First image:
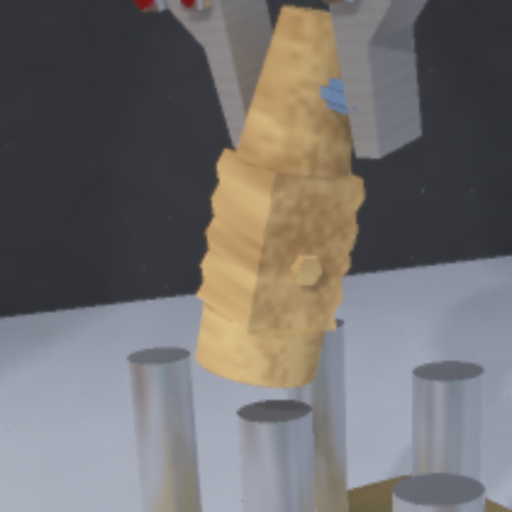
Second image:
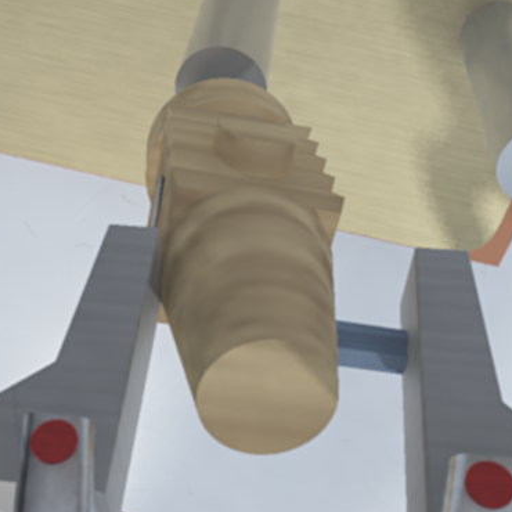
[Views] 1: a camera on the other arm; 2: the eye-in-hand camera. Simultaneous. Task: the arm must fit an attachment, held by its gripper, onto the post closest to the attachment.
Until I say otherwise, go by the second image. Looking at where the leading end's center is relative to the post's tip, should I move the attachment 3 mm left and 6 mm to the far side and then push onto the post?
Not yet. That move goes the wrong way. Swing the attachment's tail end 8° left and 11° to the far side, pivoting on its leading end. Shift the attachment 3 mm left and 6 mm to the near side. Then slide it straight on.
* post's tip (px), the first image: (274, 410)
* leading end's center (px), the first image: (255, 367)
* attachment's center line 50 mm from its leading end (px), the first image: (300, 121)
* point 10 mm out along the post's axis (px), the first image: (272, 366)
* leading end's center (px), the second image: (222, 152)
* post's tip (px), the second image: (220, 90)
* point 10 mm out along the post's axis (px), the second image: (214, 116)
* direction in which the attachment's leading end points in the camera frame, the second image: [-0.05, -0.49, 0.87]
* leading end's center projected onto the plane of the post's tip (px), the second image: (228, 120)
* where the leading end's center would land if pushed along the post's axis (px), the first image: (258, 418)
